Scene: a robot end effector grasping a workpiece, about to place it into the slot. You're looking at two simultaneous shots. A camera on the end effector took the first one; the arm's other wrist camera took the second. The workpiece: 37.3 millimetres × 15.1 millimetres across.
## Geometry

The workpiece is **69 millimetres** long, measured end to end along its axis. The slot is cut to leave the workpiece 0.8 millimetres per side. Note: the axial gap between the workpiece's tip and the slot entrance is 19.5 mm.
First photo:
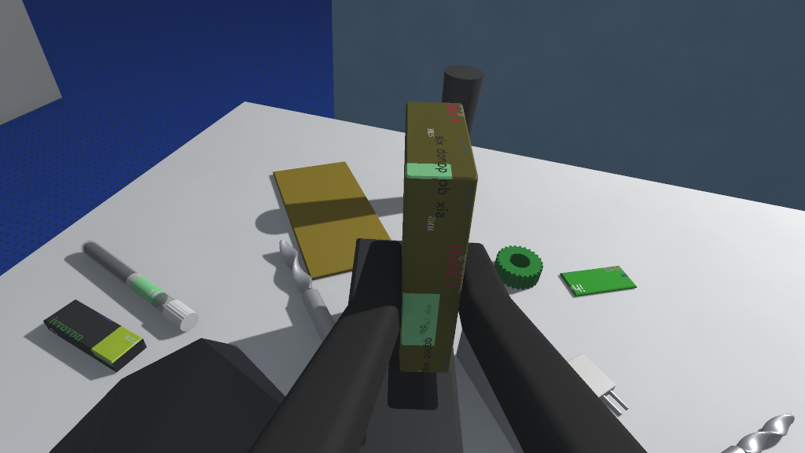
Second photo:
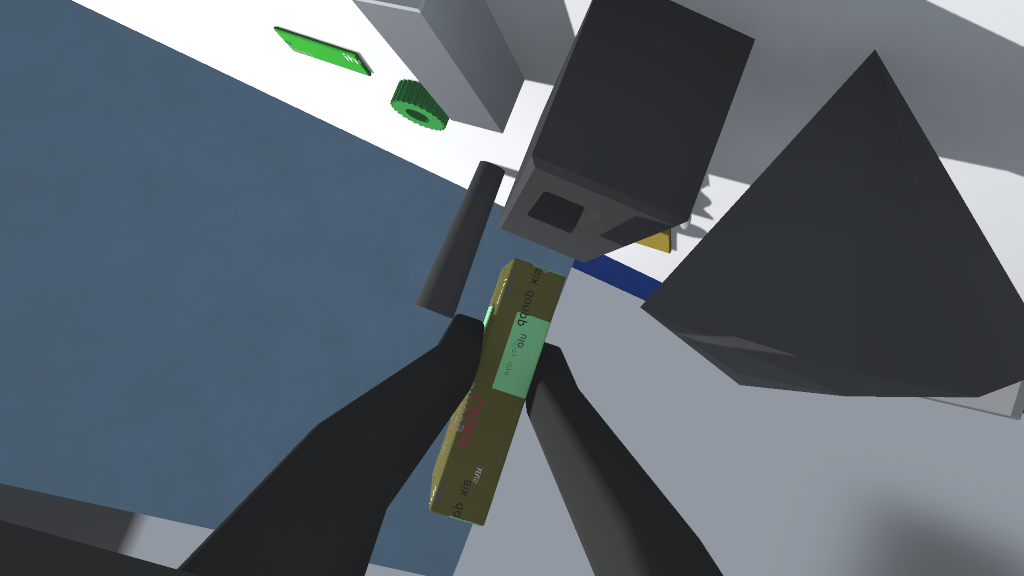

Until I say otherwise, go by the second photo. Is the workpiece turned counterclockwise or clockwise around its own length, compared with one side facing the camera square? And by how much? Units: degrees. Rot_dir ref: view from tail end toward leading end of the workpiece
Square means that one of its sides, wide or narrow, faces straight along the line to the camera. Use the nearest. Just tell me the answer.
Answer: clockwise, 6 deg
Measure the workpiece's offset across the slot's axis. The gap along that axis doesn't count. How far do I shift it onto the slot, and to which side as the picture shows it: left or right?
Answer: 2.0 mm to the right
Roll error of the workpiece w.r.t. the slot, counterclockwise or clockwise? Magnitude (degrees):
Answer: 0 deg
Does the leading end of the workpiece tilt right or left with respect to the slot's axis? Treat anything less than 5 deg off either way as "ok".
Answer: ok
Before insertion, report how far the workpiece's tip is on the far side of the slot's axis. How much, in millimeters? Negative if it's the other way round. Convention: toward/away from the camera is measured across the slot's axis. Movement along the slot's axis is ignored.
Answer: -0.2
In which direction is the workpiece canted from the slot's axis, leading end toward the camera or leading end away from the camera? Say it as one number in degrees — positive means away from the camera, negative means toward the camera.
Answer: 0
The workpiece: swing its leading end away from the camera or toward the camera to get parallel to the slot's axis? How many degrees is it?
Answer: 0 deg
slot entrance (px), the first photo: (412, 358)
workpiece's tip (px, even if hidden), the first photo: (423, 323)
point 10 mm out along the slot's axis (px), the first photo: (414, 341)
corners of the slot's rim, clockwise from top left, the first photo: (390, 314), (433, 317), (438, 410), (387, 408)
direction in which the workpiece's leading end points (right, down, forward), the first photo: [-0.03, 0.78, 0.63]
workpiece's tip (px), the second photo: (530, 271)
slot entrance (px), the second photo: (560, 214)
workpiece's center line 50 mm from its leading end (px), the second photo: (477, 432)
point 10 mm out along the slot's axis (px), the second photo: (548, 245)
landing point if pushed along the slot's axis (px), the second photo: (554, 212)
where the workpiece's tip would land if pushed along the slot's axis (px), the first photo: (417, 358)
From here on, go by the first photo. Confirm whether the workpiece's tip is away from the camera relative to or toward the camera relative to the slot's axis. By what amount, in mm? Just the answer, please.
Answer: away, 0.3 mm
